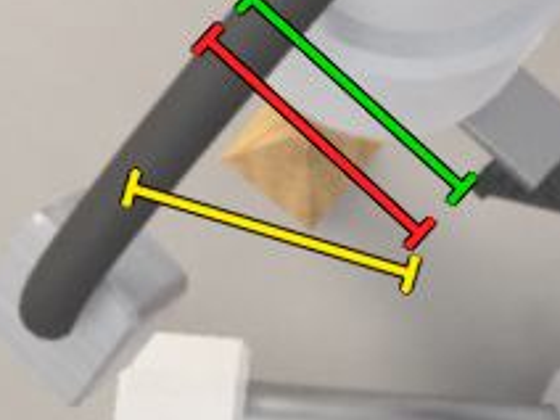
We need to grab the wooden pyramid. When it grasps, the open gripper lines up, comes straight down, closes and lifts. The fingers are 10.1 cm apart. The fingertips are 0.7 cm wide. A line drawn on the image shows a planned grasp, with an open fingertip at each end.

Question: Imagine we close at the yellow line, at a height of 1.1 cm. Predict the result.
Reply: The fingers miss it, and close on air.
